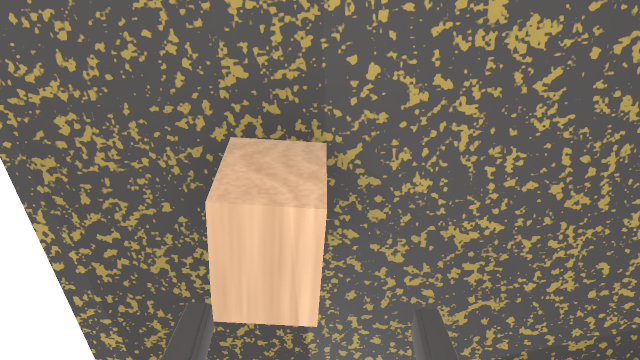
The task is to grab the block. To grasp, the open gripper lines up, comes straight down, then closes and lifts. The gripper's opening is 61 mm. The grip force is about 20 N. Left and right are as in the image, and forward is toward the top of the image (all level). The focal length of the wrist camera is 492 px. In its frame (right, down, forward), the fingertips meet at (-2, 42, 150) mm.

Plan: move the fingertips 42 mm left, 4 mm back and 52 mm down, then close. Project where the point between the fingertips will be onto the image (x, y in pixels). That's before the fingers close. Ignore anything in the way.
(212, 229)

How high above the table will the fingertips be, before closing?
24 mm

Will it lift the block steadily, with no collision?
No
